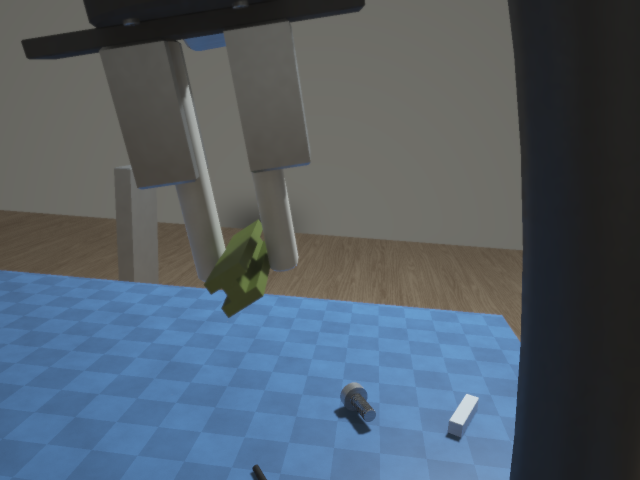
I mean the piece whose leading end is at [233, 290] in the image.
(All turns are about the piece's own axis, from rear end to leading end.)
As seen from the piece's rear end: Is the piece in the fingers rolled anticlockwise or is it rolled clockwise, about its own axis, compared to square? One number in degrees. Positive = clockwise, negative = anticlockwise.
24

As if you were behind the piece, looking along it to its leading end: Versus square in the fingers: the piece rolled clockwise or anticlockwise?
clockwise

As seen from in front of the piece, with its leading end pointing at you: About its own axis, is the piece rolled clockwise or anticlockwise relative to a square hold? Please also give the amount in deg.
24 degrees anticlockwise

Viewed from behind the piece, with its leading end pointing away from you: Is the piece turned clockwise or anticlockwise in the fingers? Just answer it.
clockwise
